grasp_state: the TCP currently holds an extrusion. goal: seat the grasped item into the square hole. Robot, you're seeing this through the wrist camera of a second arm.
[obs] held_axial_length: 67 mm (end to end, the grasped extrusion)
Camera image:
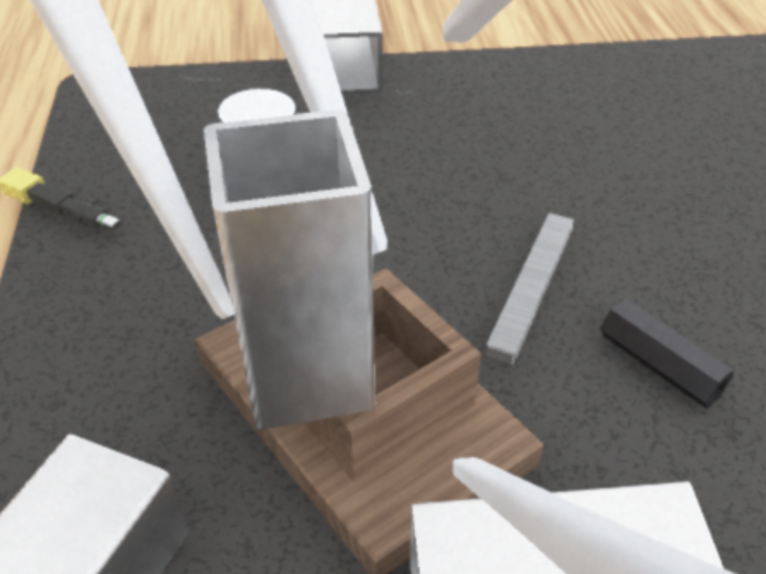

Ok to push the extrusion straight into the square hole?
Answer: Not yet. Turn the extrusion 25 deg counterclockwise, as seen from its back end. Move the extrusion 16.7 mm right and 11.3 mm farther from the camera. Then push it straight in.
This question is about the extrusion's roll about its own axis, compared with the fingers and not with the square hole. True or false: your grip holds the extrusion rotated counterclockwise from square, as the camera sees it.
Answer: False
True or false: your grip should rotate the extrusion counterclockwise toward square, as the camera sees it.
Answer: True
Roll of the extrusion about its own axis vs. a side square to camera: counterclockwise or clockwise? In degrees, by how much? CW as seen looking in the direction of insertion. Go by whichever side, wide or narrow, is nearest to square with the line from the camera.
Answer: counterclockwise, 4 deg
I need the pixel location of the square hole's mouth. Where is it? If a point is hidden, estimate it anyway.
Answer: (370, 342)
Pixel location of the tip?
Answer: (308, 374)
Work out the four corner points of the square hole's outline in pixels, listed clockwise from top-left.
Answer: (289, 334), (382, 286), (451, 350), (356, 406)
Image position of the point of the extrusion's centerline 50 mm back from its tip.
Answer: (291, 223)
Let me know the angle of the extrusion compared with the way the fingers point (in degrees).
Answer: 46 deg
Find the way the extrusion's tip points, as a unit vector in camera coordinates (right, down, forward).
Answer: [-0.02, 0.71, 0.71]
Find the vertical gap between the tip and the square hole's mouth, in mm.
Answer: 1.9 mm
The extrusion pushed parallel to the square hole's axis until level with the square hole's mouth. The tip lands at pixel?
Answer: (308, 379)
